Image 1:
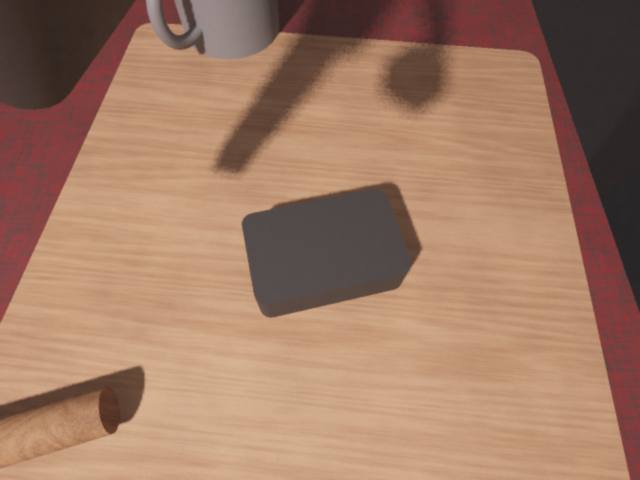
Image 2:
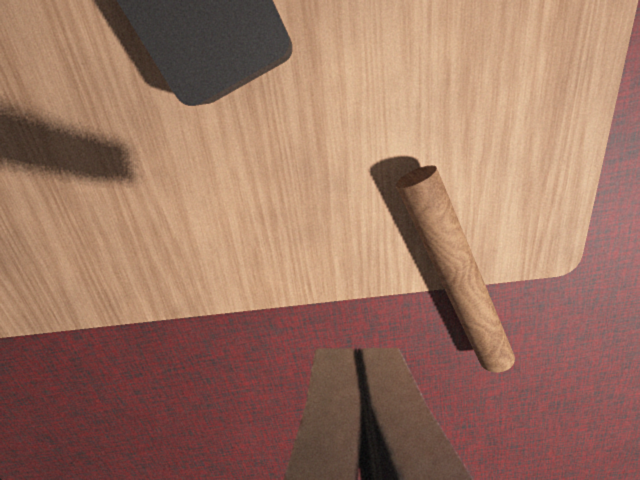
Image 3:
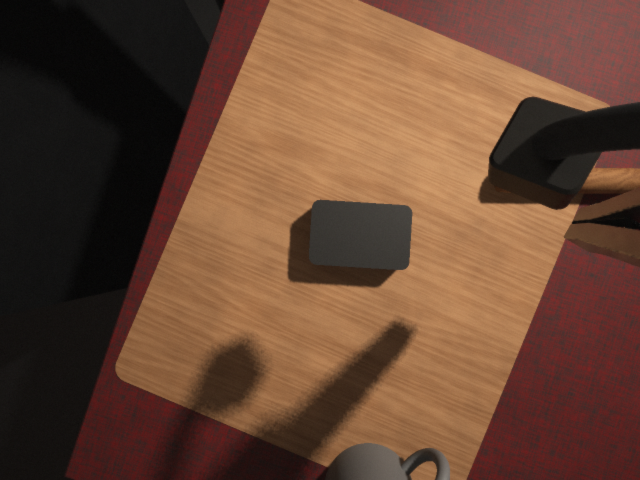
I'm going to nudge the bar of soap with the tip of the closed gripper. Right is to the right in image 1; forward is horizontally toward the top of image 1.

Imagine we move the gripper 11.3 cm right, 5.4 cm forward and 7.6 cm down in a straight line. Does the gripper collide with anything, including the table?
No.
